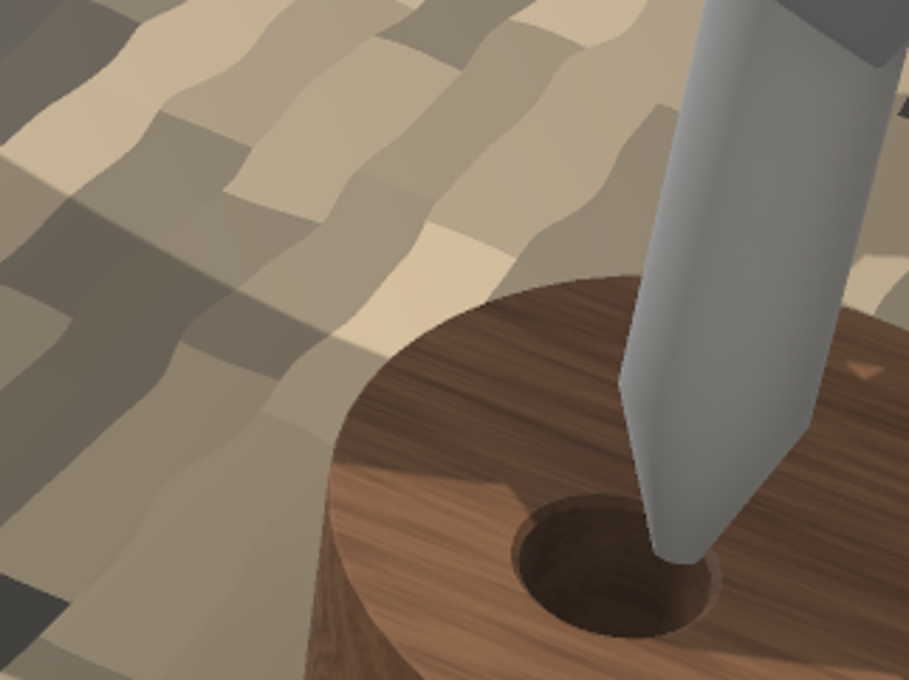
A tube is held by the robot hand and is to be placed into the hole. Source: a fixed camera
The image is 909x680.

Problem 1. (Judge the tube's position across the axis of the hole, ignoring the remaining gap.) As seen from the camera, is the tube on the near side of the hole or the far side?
far
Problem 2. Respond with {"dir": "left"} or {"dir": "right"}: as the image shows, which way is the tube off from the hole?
{"dir": "right"}
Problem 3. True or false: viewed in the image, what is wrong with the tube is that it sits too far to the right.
True
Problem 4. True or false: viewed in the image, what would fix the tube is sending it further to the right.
False
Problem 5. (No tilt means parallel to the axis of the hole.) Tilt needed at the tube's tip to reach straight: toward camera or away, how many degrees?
Away, 17°
